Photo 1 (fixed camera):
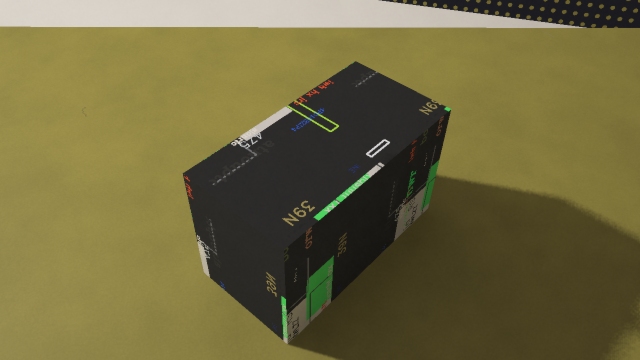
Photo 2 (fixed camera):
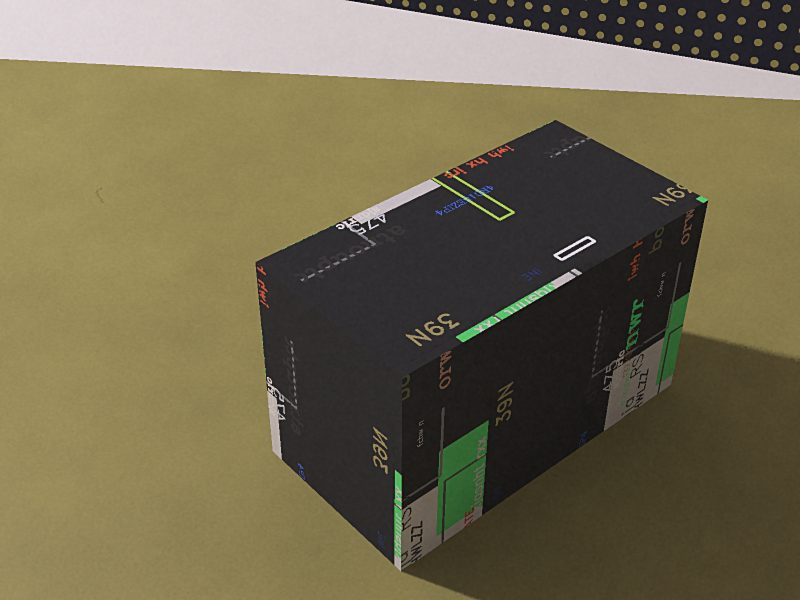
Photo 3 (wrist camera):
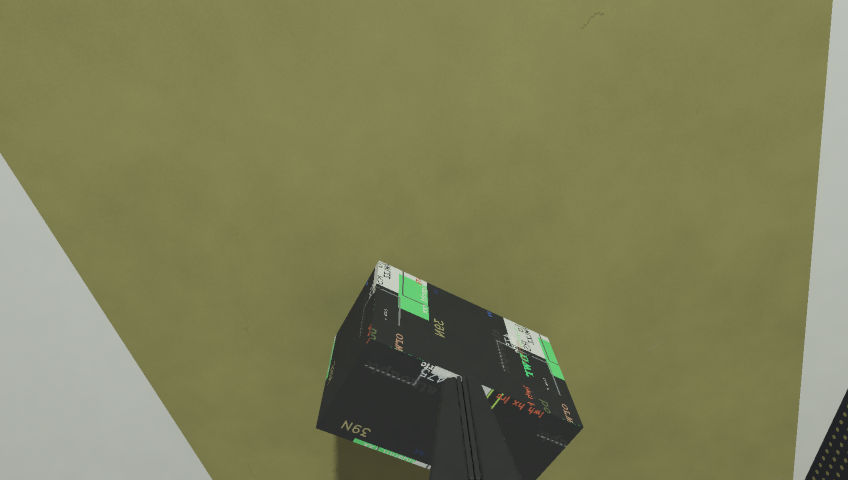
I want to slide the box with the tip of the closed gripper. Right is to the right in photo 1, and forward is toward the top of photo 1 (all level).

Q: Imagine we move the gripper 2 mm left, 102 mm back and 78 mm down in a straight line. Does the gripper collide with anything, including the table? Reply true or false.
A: false
